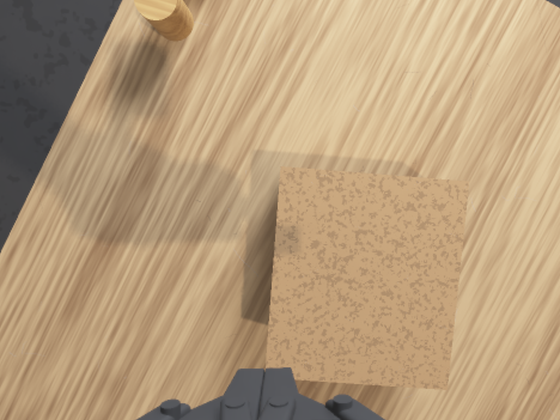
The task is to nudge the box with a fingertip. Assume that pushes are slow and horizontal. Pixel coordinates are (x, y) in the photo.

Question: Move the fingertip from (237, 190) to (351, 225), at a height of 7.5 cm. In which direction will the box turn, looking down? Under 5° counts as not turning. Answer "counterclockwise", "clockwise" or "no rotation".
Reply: clockwise

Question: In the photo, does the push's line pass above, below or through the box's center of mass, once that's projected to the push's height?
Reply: Above it

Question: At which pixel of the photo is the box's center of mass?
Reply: (355, 265)
